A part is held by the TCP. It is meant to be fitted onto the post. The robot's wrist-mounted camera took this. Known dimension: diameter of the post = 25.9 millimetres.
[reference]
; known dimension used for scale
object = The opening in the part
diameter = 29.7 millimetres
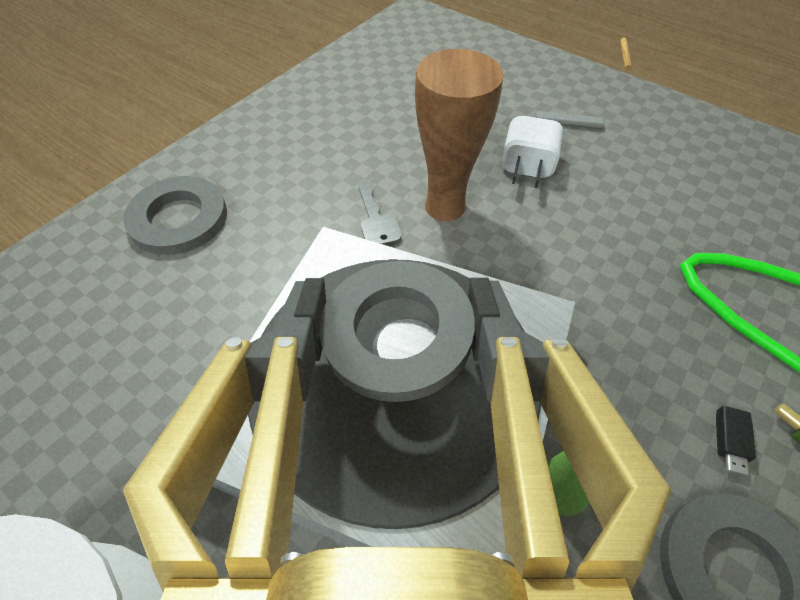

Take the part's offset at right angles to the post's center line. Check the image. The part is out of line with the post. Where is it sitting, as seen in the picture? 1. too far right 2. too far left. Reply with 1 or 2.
2

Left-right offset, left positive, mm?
3.9 mm

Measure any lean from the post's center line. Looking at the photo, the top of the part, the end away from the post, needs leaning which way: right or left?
right

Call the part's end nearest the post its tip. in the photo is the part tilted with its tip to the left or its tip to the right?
right

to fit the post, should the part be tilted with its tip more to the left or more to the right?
left

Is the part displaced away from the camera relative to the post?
Yes

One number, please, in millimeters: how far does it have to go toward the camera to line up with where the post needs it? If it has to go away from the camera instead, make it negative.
+2.7 mm
